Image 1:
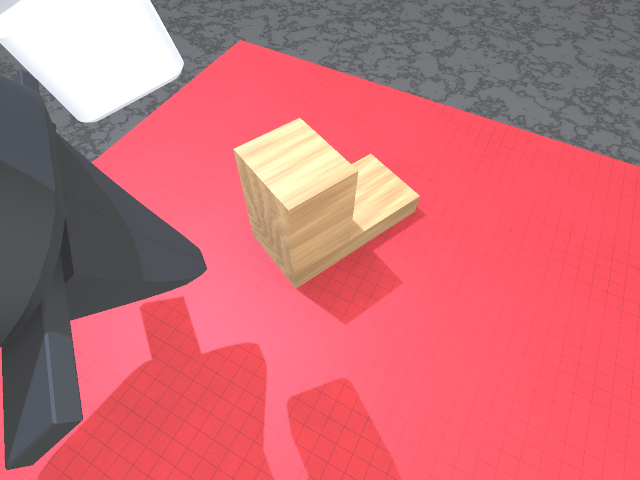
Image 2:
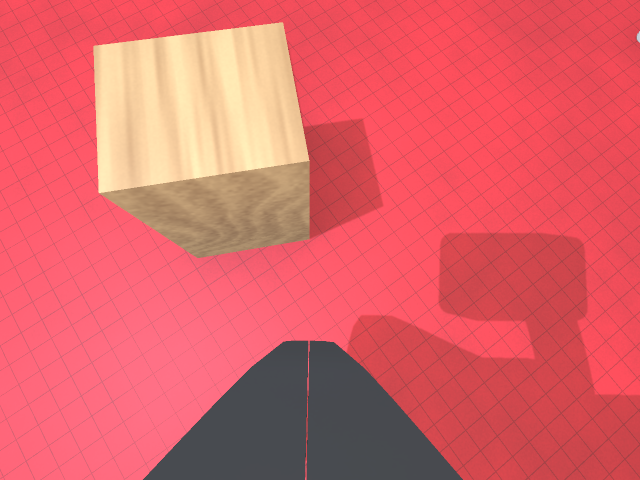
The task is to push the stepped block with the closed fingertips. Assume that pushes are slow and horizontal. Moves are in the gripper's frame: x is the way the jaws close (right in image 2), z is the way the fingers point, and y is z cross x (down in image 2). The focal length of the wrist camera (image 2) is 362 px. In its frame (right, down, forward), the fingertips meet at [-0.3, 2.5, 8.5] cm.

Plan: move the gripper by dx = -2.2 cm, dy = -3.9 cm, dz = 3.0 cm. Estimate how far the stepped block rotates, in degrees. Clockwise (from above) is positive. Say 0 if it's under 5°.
0
